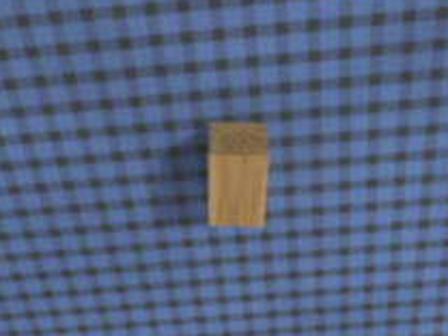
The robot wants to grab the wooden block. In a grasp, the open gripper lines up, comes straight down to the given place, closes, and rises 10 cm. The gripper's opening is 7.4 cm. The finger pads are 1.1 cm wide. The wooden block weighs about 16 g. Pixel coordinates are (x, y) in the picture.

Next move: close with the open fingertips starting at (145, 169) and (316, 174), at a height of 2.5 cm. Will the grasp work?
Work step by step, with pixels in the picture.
Way in: clear.
The fingers overlap it by 0.5 cm from their tips.
Width at the pads: 2.4 cm
Once gripped, the pads press on it head-on.
Weight: about 16 g
Center of mass: (236, 174), 0.7 cm horizontally from the middle of where it's gripped
The pads can hold that.
Answer: Yes
